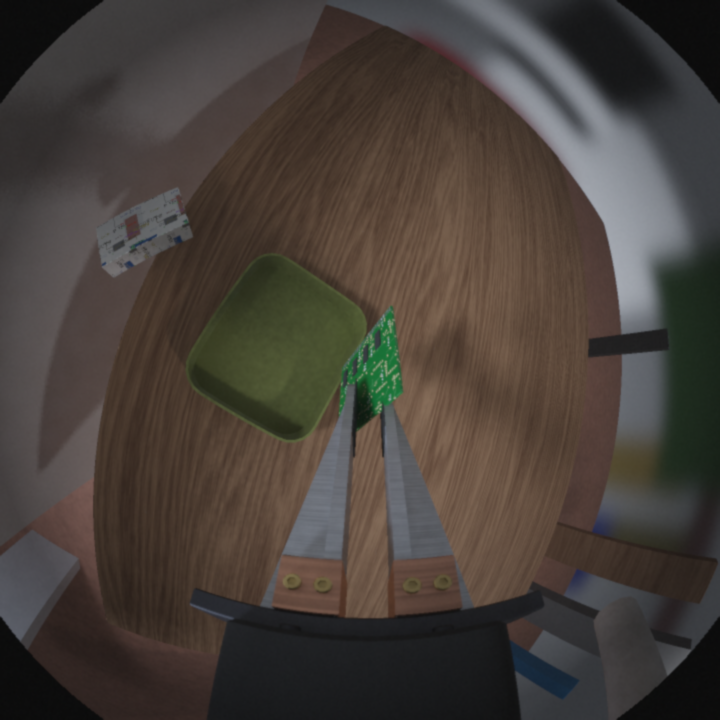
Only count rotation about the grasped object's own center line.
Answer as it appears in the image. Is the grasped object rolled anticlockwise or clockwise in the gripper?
Clockwise
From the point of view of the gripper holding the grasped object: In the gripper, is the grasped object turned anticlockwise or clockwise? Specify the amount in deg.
30° clockwise
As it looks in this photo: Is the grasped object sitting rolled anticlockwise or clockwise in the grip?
Clockwise
